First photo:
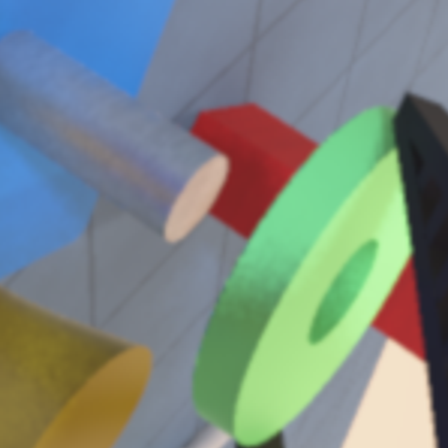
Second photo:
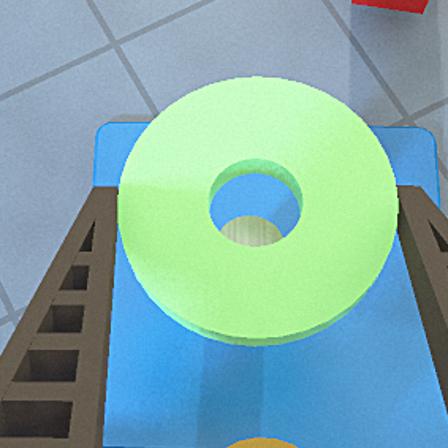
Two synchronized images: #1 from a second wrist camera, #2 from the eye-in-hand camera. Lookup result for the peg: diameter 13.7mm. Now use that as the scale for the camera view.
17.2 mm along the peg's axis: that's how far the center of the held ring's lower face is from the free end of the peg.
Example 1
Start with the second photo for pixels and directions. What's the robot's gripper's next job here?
Tilt the held ring's tail end 3° right and 3° away from the camera, pivoting on its leading end. Then push it straight on.
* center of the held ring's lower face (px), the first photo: [301, 265]
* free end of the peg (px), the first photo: [196, 199]
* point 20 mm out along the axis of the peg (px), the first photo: [316, 281]
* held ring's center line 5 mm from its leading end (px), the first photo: [332, 284]
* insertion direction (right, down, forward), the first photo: [-0.78, -0.57, 0.26]
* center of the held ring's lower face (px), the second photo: [254, 215]
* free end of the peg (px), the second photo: [250, 248]
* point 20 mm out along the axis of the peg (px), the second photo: [259, 209]
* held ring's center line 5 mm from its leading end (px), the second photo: [254, 205]
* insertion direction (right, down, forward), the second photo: [0.05, 0.32, 0.95]
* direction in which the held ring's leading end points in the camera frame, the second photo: [0.12, 0.28, 0.95]
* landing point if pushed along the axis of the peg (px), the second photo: [246, 248]
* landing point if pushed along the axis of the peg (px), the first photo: [198, 195]
